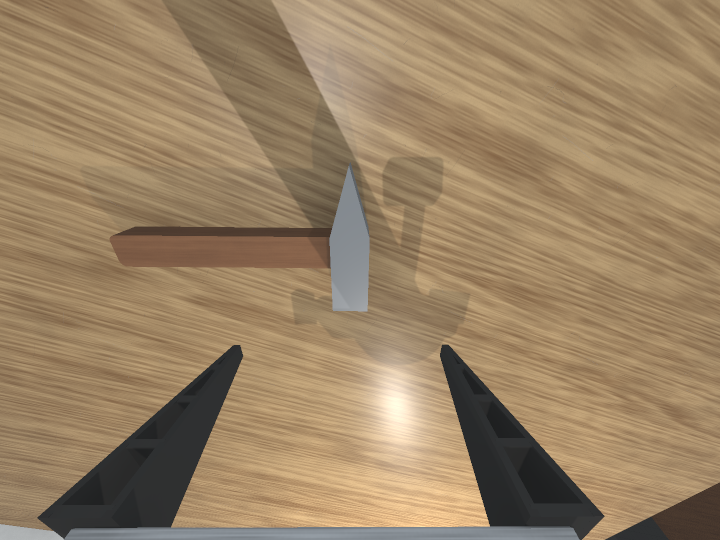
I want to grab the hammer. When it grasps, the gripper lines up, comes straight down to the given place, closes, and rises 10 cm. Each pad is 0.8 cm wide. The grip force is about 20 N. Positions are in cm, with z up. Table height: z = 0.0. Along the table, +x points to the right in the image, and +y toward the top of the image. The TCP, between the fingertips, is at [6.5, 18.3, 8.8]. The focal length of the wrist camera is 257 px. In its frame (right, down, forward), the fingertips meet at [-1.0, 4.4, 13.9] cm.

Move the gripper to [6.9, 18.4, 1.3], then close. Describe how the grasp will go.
It's held firmly, and lifts cleanly.
